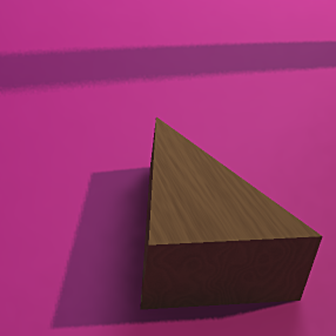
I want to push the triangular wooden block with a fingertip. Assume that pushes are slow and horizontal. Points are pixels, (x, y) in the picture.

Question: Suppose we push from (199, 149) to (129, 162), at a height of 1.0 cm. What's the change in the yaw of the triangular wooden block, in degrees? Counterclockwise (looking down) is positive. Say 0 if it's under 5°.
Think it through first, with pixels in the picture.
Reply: In the picture, it goes mostly left.
The center of mass is at (196, 217). Projected to the push's height, it's at (194, 227).
The push's line passes above the center of mass.
Pushing left, above the center of mass, turns it counterclockwise.
Answer: 26
